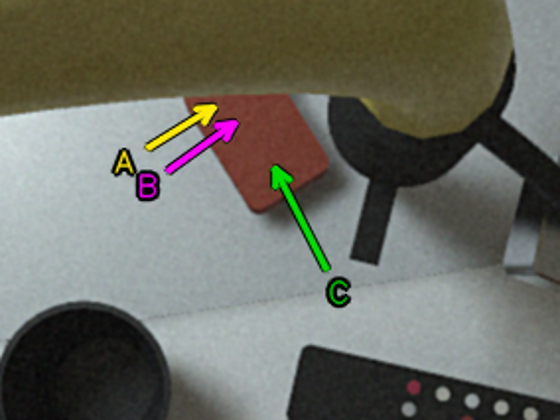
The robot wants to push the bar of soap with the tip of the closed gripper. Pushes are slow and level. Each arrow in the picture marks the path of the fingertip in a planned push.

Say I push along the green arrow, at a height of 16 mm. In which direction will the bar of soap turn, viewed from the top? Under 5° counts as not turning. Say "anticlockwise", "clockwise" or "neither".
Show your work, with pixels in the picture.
The push goes from [326, 268] to [275, 169].
In the picture, it goes mostly up.
The center of mass is at [256, 133].
The push's line passes through the center of mass.
Pushing up, through the center of mass, slides it with almost no turn.
Answer: neither
